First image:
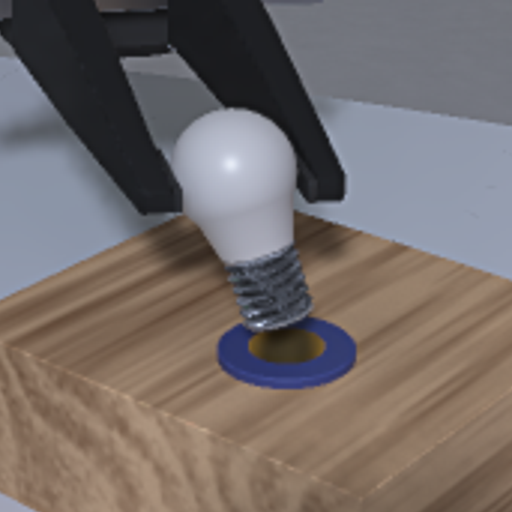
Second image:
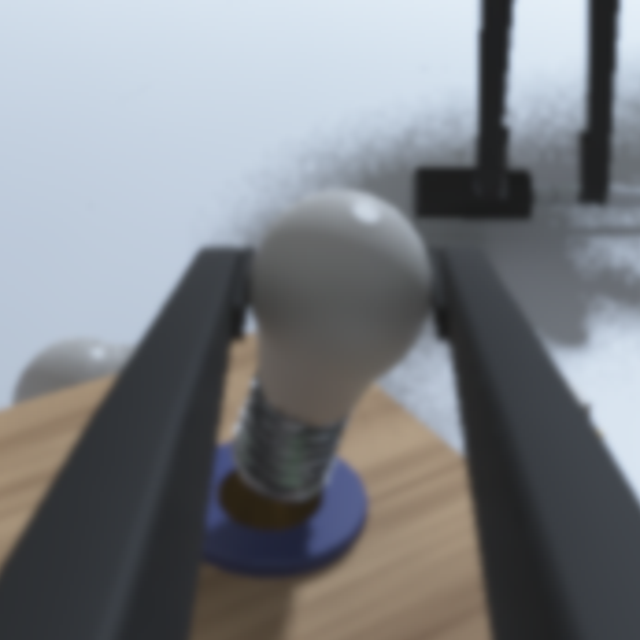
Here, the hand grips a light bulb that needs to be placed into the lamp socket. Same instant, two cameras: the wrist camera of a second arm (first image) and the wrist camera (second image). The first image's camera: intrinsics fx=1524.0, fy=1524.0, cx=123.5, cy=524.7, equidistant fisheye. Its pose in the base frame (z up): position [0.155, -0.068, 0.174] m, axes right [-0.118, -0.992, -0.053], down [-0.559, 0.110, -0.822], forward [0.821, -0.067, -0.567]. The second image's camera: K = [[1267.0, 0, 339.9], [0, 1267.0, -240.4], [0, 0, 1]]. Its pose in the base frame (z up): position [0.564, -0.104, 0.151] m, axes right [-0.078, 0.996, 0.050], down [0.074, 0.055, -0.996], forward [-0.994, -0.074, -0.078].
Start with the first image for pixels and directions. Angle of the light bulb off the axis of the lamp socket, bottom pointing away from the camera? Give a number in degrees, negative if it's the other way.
-9

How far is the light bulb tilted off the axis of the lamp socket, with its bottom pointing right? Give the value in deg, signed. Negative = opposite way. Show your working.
Bottom at [279, 317]
30 mm back along its center line: [231, 166]
If it were straight, that would be at [278, 167]
The difference has a component of 47.7 px left
At about 5.6 px/mm, that's 47.7 / 5.6 = 8.5 mm
Its top leans asin(8.5 / 30) = 16° that way, so its bottom points right
So: 16

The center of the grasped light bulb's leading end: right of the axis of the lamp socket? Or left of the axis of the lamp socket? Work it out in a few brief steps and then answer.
Bottom at [279, 317], lamp socket at [286, 345]
Gap along the axis ≈ 5.6 mm
Pushed straight in, it lands at [279, 343]
Its miss has a component of 7.1 px left
Scale that way ≈ 5.32 px/mm
Offset = 7.1 / 5.32 = 1.3 mm
So: Left
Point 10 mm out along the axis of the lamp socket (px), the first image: [286, 297]
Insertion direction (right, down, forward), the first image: [0.05, 0.82, 0.57]
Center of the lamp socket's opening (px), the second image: [270, 493]
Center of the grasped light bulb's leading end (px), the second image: [279, 458]
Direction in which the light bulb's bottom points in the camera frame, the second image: [-0.28, 0.92, 0.29]
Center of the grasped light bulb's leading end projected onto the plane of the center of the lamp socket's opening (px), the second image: [277, 499]

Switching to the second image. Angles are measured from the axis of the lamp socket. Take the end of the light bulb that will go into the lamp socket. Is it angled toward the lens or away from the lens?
Away from the lens

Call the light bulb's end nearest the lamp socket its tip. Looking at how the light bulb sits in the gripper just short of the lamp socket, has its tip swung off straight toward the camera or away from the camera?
Its tip has swung 13° away from the camera.
